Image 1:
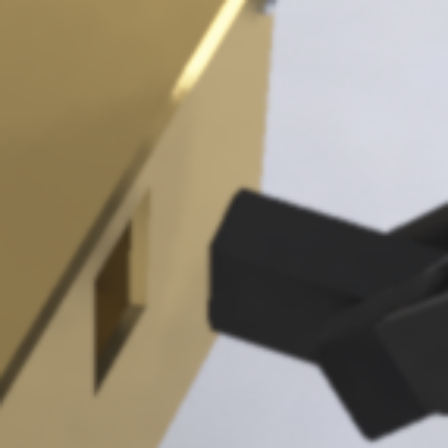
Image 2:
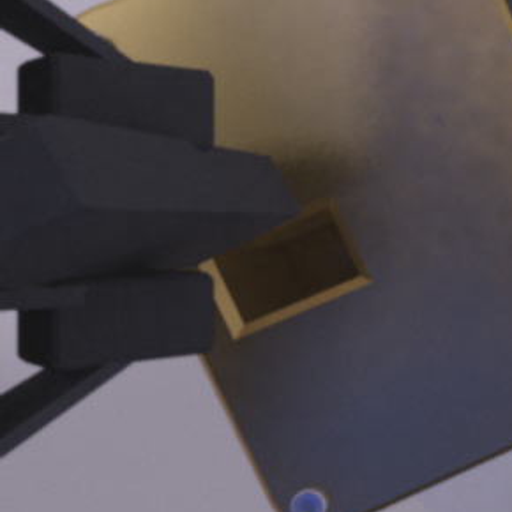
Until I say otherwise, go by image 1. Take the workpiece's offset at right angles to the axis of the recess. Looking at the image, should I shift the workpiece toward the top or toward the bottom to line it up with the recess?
Shift it toward the bottom of the image.

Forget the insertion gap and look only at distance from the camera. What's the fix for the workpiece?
Move it toward the camera.

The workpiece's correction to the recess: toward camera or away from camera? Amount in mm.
Toward camera, 5.4 mm.

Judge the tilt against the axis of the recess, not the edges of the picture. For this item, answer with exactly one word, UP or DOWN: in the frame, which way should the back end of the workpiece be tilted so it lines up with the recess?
DOWN
